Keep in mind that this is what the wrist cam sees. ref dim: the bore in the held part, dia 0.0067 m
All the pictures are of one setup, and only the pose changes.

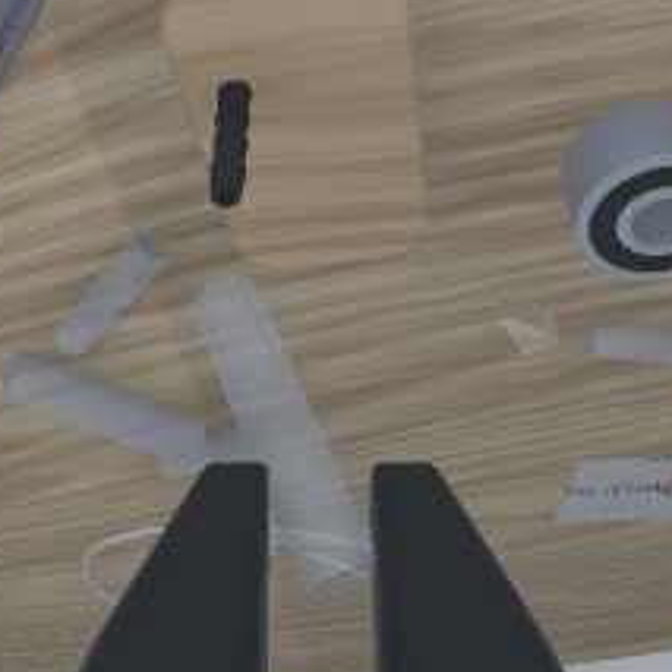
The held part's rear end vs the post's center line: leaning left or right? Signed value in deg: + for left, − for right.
-21
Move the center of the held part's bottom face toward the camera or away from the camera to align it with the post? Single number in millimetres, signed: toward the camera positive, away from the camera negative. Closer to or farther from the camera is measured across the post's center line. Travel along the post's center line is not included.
-1
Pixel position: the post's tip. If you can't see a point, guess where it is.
[225, 197]

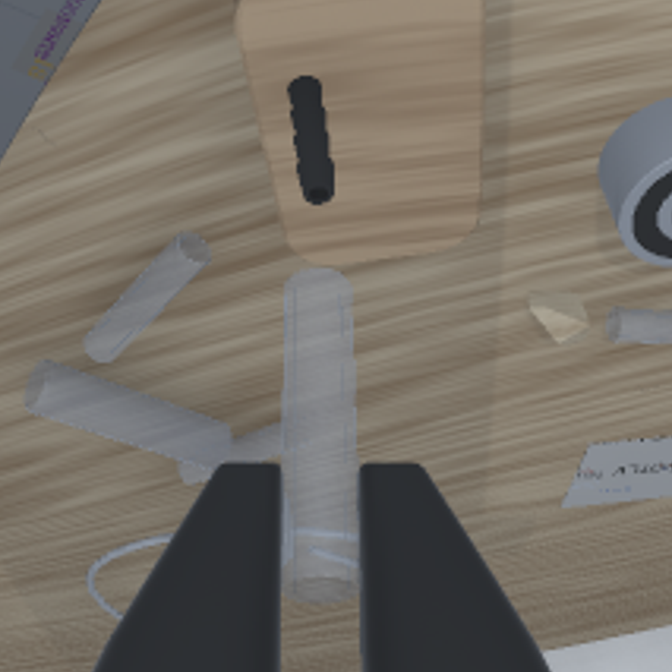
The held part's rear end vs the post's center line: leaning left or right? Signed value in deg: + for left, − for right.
+5
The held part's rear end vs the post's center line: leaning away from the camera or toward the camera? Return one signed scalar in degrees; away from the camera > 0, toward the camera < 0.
0
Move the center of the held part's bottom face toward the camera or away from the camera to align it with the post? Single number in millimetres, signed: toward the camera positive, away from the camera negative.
0
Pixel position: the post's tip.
[318, 194]

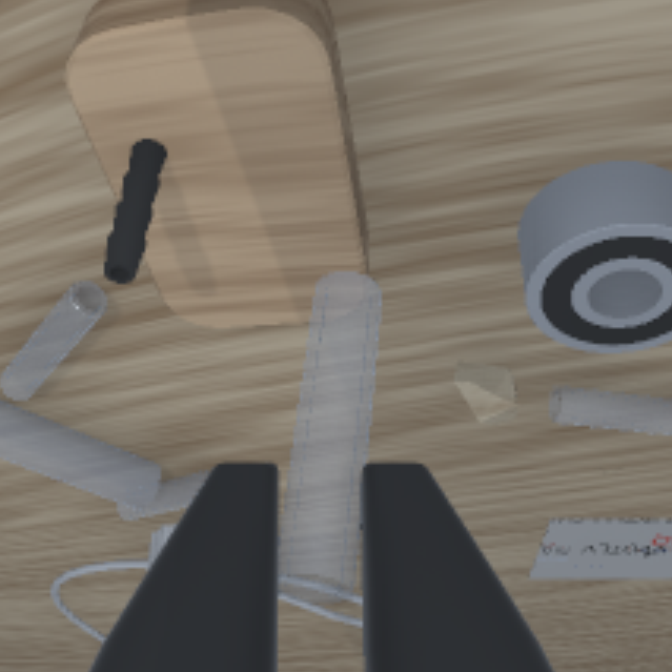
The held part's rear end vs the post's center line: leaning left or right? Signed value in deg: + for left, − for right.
+4
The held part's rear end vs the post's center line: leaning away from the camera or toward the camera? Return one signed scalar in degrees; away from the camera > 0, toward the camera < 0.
0
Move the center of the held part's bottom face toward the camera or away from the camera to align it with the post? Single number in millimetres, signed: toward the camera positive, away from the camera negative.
-5
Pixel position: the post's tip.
[119, 273]

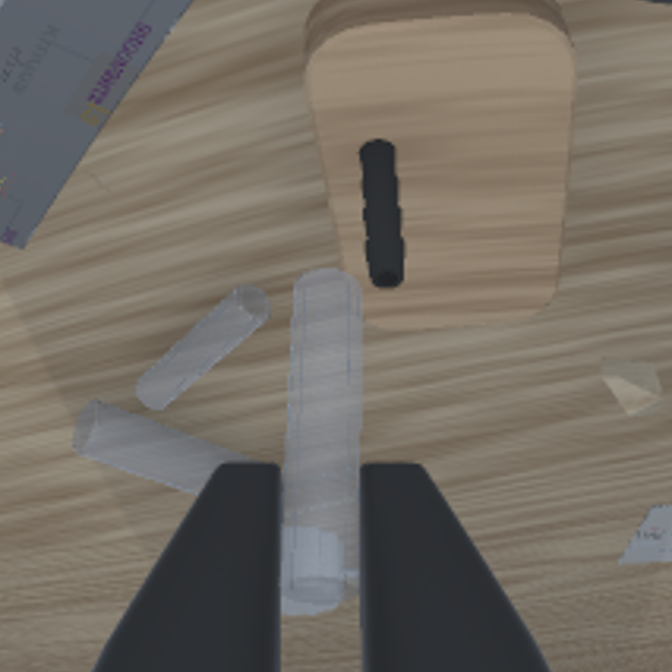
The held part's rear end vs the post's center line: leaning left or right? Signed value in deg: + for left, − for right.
+2
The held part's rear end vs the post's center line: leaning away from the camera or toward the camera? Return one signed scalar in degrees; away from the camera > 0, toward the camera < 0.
0
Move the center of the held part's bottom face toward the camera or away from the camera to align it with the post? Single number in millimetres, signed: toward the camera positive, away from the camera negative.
0
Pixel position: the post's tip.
[387, 278]

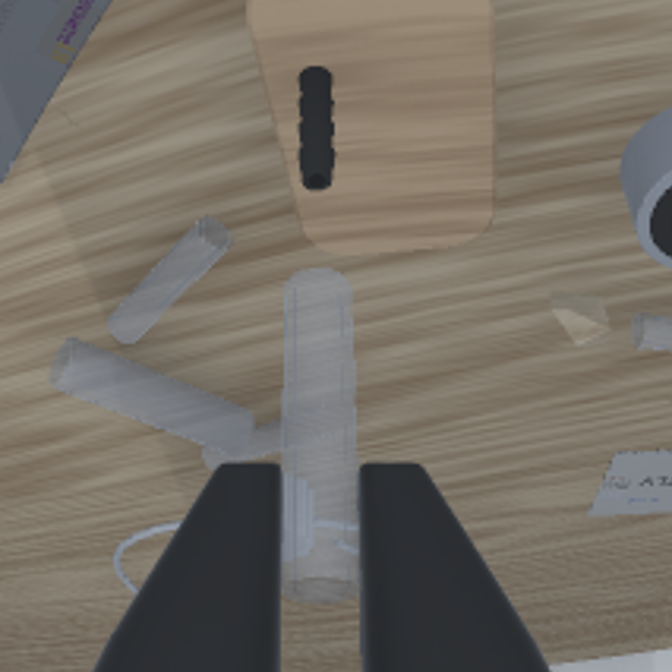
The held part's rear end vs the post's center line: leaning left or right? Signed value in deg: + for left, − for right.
0
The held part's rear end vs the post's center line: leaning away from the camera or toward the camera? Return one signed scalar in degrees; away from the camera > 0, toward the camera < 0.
0
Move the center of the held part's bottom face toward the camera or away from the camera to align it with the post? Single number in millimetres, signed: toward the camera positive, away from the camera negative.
0
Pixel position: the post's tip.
[317, 180]
